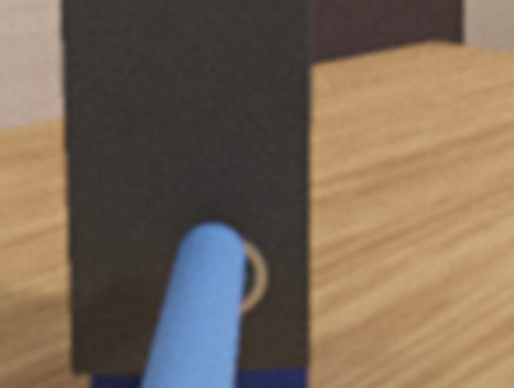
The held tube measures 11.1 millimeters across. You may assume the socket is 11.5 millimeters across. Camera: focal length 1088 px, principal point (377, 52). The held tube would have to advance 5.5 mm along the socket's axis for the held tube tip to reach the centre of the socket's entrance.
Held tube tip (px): (211, 256)
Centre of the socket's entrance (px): (225, 277)
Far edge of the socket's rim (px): (220, 307)
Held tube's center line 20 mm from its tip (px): (203, 301)
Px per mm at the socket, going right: 5.7
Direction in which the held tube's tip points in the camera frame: [-0.09, -0.16, 0.98]
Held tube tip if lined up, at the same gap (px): (223, 289)
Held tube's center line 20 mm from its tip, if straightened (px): (204, 301)
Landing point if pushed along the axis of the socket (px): (213, 245)
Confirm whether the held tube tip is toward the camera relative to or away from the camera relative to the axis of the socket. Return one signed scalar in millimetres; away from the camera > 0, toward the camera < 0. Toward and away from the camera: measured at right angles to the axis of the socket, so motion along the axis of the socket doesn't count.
-5.6
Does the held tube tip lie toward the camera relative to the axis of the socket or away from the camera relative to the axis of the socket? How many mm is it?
5.6 mm toward
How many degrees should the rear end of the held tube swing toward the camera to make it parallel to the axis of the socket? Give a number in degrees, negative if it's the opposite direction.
-0.2
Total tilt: 0.3°
